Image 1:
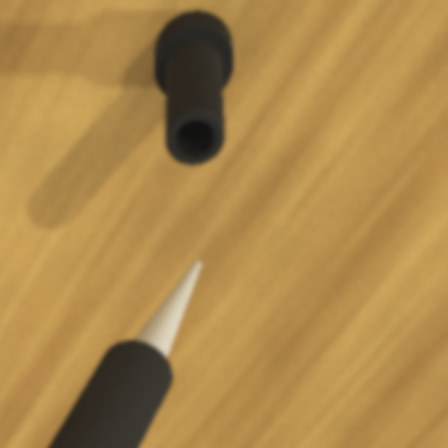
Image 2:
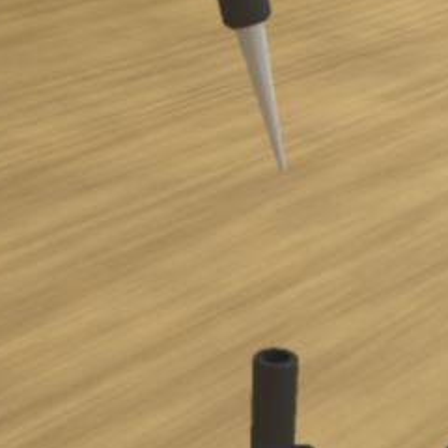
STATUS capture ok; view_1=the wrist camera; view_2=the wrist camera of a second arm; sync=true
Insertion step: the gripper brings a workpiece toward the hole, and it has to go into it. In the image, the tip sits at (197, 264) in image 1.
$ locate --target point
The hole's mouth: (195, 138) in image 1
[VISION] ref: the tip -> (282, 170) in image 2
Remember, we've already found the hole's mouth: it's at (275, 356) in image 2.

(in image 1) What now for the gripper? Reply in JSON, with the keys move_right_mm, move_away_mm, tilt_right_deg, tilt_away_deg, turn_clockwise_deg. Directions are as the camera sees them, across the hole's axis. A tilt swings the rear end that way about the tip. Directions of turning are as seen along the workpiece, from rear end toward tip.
{"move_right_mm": 0.0, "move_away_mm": 0.0, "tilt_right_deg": 15, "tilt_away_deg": 4, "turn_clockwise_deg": 0}
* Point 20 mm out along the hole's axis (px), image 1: (196, 204)
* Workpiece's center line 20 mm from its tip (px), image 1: (152, 344)
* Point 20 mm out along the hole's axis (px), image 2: (279, 256)
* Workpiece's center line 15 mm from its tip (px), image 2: (262, 85)
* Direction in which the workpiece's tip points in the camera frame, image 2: [0.23, 0.86, 0.45]
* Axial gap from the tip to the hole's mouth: 36.0 mm
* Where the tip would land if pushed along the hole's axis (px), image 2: (275, 356)
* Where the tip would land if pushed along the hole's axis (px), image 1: (194, 138)
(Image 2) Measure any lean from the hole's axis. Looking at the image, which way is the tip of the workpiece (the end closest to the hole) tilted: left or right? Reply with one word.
right
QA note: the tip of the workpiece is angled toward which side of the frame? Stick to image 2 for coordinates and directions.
Right
